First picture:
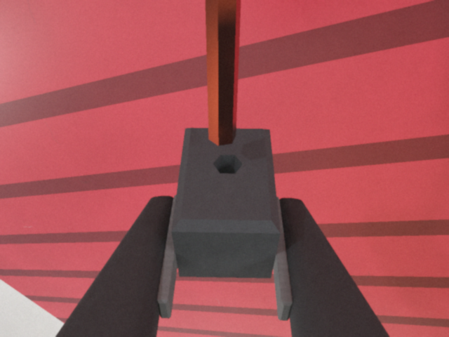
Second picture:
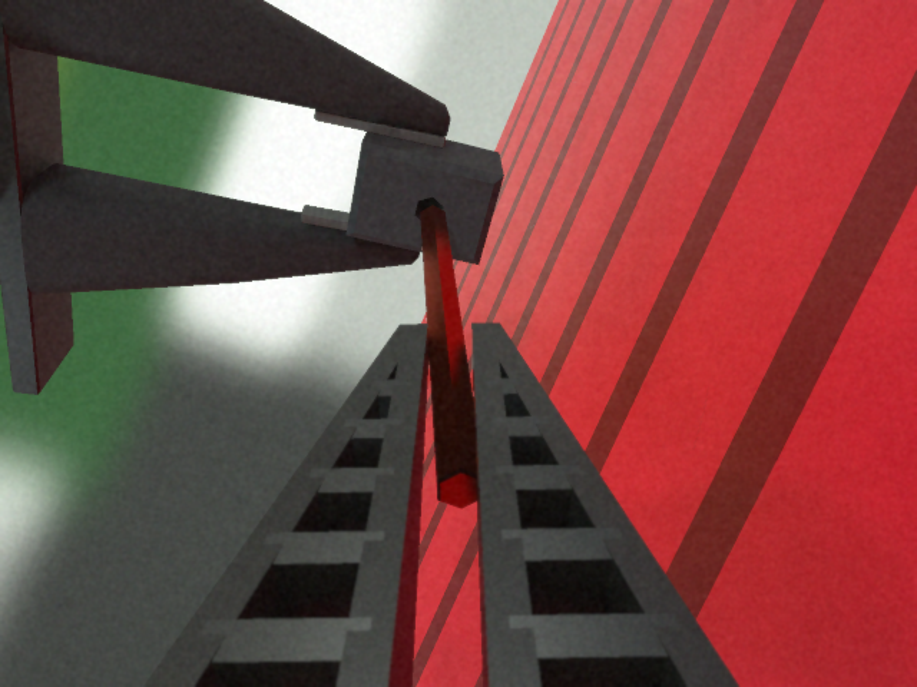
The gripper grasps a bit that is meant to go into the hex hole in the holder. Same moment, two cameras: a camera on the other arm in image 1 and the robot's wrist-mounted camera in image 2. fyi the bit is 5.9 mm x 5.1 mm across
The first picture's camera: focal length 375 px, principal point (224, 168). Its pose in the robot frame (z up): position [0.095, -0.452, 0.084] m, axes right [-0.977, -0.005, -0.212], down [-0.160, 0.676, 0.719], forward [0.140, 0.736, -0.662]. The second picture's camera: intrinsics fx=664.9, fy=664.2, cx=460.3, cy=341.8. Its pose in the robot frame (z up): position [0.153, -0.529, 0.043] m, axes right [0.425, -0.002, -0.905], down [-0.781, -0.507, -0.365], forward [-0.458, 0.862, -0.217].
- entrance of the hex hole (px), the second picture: (429, 211)
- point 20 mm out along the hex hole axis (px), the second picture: (425, 247)

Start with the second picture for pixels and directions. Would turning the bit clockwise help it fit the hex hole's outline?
Yes.

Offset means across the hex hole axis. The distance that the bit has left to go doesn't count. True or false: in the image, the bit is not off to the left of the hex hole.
True

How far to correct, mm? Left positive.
1 mm

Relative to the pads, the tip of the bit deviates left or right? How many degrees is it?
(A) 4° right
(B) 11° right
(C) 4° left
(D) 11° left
C
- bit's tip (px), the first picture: (222, 138)
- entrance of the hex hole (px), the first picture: (227, 163)
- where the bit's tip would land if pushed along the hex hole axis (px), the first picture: (222, 161)

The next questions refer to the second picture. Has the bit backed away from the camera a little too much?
No

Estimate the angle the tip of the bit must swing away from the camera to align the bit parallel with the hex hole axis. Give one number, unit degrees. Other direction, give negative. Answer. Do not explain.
+1

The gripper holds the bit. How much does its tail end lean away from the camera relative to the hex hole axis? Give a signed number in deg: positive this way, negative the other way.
+1
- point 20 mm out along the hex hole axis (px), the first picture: (229, 88)

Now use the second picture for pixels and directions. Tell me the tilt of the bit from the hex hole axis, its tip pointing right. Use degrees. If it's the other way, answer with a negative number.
-4

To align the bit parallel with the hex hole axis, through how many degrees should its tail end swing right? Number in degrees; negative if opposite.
-4
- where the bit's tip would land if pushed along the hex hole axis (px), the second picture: (433, 206)
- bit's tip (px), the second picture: (432, 218)
